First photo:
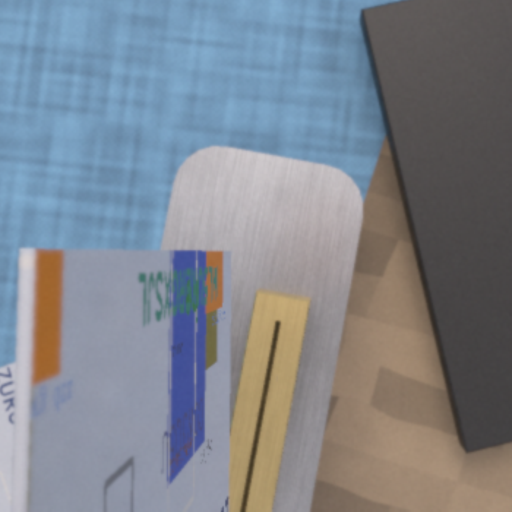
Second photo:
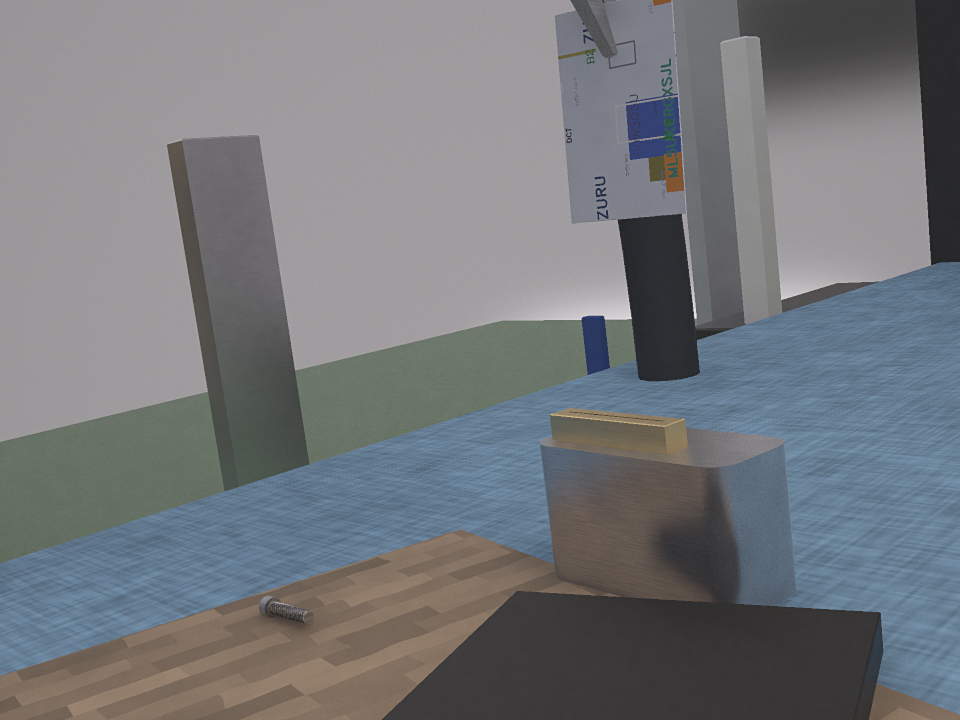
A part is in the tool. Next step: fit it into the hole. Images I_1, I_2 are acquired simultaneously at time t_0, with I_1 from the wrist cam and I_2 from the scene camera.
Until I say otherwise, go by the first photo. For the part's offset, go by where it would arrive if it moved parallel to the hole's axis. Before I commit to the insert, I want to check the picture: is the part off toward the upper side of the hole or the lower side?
It's off toward the upper side in the picture.
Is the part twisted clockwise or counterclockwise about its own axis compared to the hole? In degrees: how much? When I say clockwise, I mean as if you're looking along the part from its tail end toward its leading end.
Counterclockwise, 10 degrees
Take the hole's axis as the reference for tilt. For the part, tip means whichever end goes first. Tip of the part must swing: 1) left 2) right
1
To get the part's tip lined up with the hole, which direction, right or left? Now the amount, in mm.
Left, 1.3 mm
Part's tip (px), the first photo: (226, 434)
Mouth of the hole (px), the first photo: (257, 435)
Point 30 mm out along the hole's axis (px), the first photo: (246, 465)
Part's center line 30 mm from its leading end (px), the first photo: (190, 485)
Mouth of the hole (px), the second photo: (614, 416)
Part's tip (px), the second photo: (627, 218)
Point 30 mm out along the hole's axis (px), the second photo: (606, 348)
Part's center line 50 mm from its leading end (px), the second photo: (617, 94)
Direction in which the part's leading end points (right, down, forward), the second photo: [0.09, 0.99, 0.13]
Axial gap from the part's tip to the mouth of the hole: 83.9 mm
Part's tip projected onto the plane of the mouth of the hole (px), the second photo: (647, 418)
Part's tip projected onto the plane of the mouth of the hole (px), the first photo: (263, 360)
